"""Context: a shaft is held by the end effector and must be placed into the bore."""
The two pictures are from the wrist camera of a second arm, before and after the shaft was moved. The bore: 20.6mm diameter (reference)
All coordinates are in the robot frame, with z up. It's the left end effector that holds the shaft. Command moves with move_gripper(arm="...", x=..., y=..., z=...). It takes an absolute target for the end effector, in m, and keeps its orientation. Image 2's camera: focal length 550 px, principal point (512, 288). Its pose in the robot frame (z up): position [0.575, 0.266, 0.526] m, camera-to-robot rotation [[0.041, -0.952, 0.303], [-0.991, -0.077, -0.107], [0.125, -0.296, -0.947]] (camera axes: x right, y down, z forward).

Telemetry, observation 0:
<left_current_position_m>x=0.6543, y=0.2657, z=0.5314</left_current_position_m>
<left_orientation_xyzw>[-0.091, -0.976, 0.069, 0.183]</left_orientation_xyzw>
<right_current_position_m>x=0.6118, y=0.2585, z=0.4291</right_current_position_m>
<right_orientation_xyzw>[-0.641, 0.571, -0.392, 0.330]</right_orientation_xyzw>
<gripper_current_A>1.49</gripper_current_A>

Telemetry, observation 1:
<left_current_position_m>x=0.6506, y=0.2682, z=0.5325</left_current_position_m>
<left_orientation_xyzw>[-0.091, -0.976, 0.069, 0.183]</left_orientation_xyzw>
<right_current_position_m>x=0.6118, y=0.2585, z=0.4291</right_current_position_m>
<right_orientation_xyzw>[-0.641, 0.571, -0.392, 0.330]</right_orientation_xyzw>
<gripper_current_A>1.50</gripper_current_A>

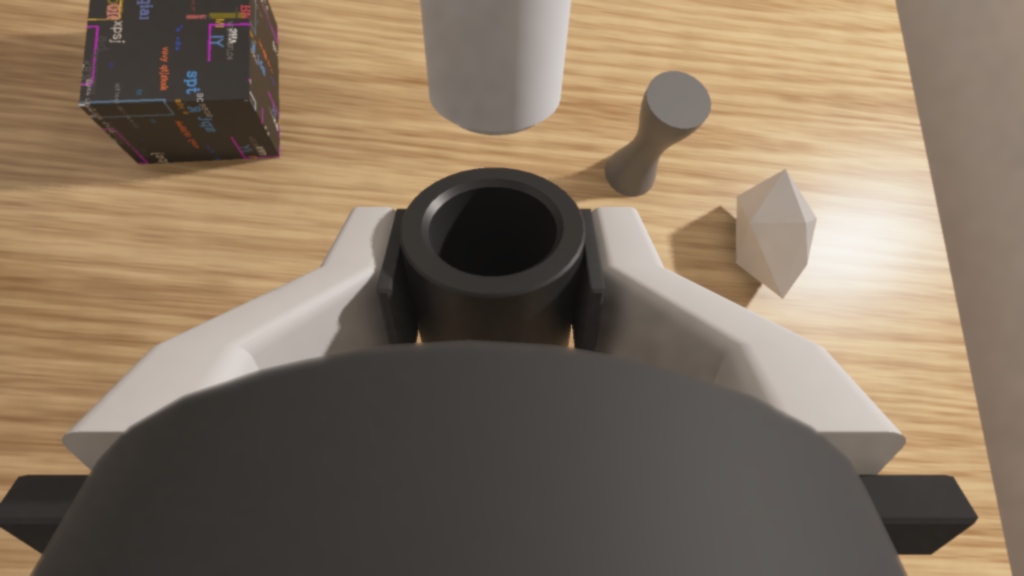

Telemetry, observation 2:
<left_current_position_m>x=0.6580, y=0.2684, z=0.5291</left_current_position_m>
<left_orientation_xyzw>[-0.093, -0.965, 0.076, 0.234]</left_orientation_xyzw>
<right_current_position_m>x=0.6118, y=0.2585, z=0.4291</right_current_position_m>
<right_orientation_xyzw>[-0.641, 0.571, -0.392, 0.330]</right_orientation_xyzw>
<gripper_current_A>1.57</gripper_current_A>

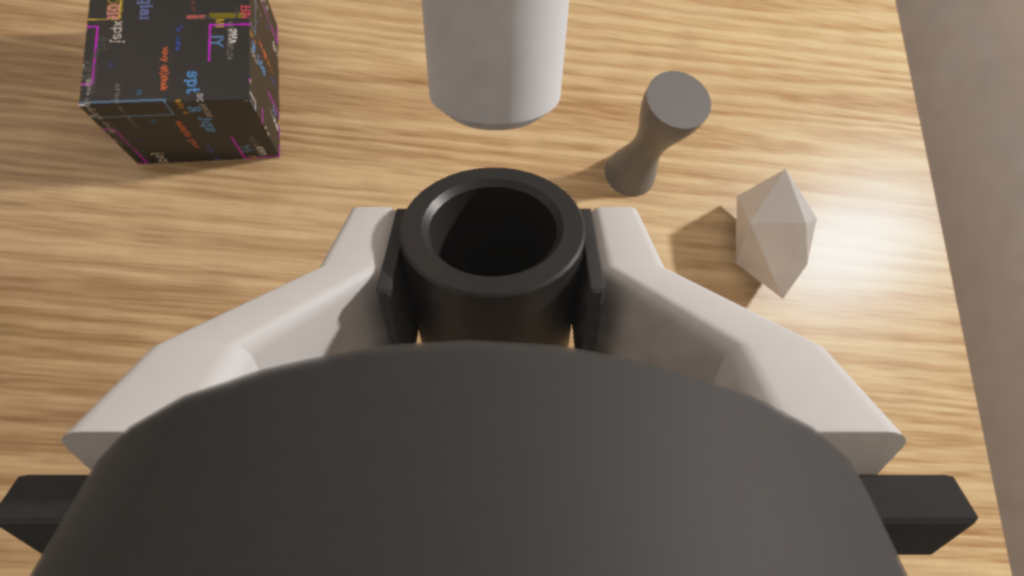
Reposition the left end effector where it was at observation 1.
move_gripper(arm="left", x=0.6506, y=0.2682, z=0.5325)

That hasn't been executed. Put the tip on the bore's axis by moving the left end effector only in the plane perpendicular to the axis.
move_gripper(arm="left", x=0.6536, y=0.2690, z=0.5308)
